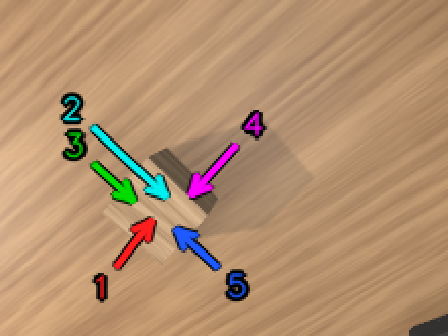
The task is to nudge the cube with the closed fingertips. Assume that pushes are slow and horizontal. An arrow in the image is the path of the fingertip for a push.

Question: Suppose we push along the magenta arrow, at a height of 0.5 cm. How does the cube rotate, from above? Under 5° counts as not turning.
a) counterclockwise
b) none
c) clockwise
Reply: c
